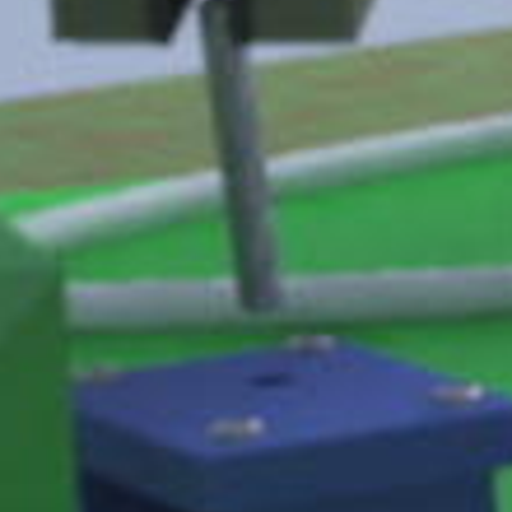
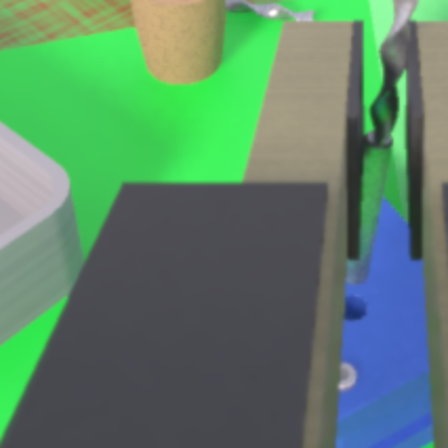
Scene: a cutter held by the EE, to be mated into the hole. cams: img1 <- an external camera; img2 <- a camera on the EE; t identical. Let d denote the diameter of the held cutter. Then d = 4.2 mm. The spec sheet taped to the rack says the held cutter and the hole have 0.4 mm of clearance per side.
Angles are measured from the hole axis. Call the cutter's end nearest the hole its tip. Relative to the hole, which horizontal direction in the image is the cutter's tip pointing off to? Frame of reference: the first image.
Right
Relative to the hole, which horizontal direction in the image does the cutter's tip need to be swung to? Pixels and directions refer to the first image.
Left
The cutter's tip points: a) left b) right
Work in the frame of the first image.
b
